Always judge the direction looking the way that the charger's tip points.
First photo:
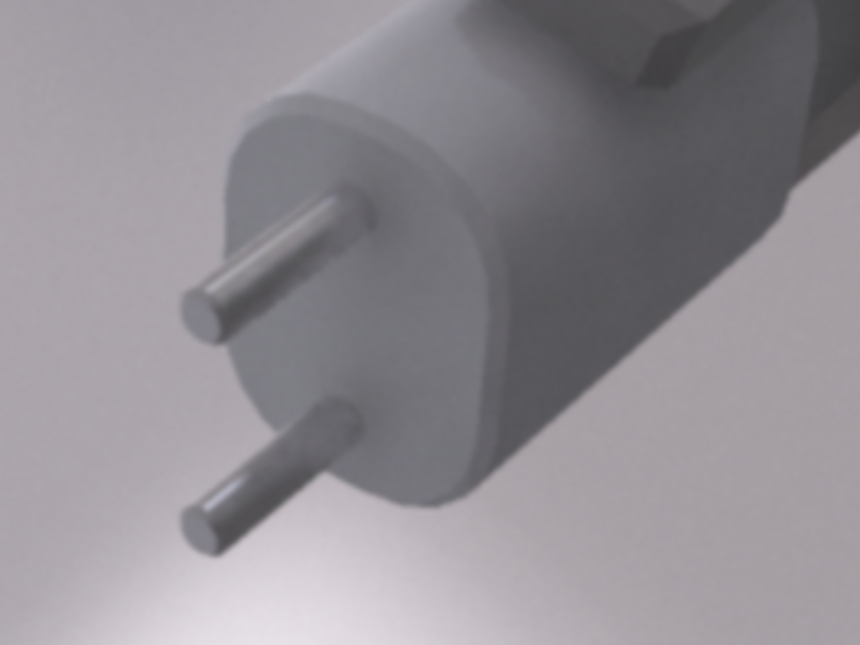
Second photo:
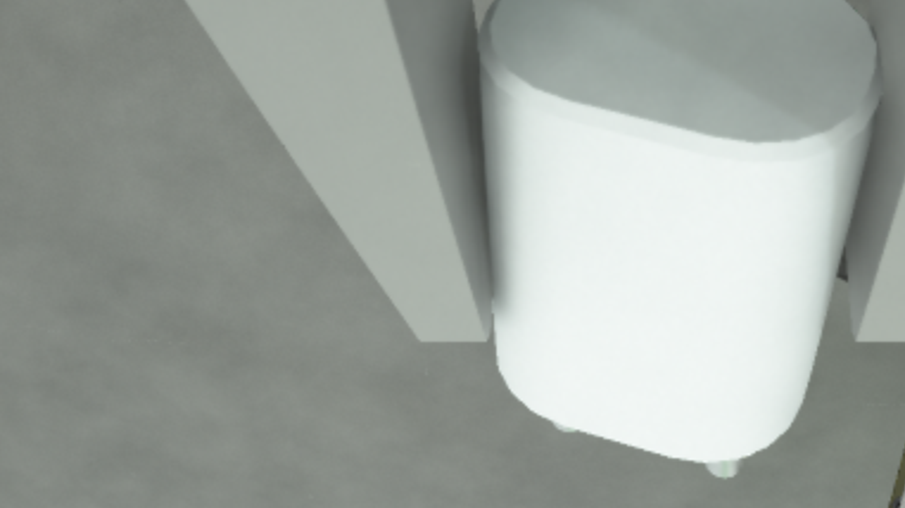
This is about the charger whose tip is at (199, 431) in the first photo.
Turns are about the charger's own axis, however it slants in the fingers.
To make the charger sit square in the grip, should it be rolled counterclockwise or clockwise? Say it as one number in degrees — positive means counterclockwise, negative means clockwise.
17
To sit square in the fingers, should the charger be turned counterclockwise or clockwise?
Counterclockwise
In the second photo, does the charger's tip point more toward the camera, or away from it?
Away
